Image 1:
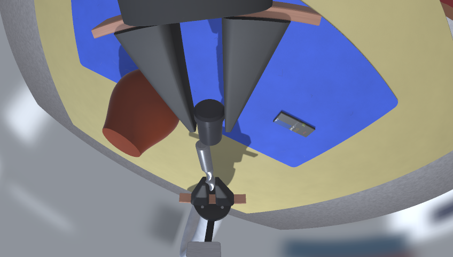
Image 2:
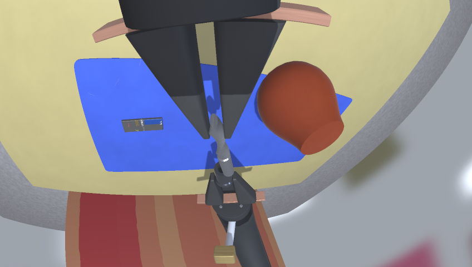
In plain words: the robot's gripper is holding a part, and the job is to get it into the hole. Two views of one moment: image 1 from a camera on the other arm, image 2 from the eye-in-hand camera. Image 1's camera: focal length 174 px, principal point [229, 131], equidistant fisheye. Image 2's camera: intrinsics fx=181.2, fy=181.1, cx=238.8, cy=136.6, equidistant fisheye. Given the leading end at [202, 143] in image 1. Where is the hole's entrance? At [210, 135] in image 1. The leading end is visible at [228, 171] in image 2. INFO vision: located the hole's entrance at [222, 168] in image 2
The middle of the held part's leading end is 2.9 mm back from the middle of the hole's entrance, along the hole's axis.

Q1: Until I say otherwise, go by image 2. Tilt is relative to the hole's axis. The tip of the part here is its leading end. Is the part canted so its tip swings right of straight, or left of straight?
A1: Right
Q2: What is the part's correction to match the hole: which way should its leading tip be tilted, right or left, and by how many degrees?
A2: Left, 4 degrees
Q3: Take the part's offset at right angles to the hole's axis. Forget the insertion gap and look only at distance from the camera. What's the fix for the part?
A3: Move it away from the camera.
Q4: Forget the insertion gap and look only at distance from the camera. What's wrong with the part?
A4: Too close to the camera.
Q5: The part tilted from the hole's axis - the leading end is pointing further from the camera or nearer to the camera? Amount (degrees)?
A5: Further, 4°
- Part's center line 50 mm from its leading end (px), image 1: [207, 170]
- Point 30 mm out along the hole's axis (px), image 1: [211, 152]
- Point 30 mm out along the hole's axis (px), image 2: [220, 154]
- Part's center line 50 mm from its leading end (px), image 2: [222, 151]
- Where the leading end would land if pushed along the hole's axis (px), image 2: [228, 173]
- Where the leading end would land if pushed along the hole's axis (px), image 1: [201, 142]
